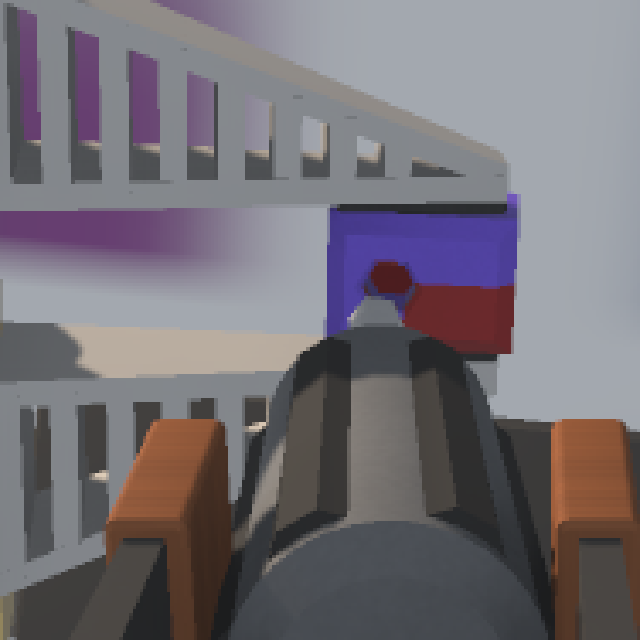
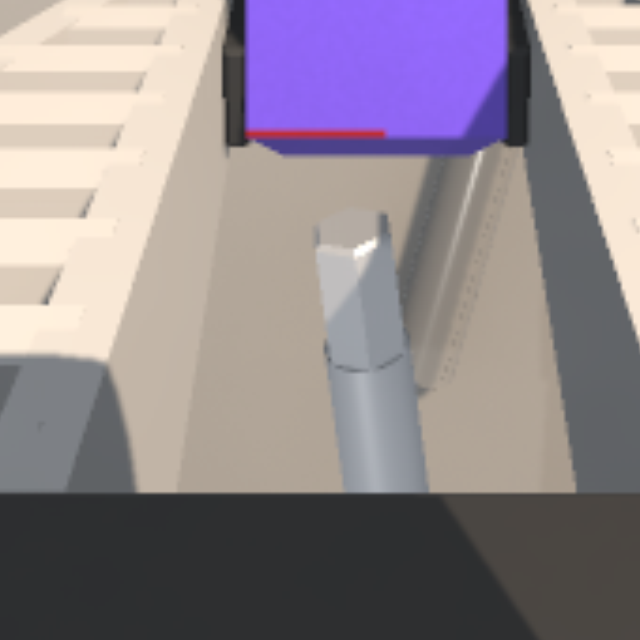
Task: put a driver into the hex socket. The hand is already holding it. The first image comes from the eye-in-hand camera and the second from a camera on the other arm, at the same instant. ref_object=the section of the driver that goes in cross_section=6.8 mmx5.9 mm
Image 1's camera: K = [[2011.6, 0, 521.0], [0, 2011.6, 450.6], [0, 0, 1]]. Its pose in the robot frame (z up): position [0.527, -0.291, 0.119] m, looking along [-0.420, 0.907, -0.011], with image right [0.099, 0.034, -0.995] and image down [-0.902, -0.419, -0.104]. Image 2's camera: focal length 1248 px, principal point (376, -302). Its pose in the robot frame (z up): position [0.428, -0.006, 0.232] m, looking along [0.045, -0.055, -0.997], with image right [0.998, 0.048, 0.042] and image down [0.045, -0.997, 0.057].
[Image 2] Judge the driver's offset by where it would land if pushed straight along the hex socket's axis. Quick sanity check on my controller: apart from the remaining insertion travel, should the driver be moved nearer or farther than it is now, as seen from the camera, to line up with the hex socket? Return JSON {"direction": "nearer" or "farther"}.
{"direction": "farther"}

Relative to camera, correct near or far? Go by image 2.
Far

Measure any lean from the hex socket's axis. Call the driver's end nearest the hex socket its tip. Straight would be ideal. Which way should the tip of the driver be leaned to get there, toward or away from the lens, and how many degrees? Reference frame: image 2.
Away from the lens, 4°

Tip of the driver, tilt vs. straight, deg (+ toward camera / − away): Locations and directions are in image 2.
4°

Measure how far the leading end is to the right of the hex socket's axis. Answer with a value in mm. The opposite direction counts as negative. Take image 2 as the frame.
-1.6

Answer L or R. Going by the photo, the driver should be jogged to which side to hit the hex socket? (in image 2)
R

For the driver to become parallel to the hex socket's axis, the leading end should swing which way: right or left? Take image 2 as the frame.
Right

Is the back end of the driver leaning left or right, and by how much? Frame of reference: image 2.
Right, 7°
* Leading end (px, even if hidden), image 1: (376, 320)
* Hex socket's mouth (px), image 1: (389, 289)
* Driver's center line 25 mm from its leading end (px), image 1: (377, 364)
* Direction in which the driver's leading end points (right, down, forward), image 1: [-0.08, -0.27, 0.96]
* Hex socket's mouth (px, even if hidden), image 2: (372, 121)
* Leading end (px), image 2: (351, 227)
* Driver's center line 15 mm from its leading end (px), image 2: (374, 399)
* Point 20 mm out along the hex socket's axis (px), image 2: (372, 363)
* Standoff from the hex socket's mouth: 8.1 mm
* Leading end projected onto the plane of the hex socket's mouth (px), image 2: (351, 127)
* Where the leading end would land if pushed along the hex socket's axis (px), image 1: (380, 300)
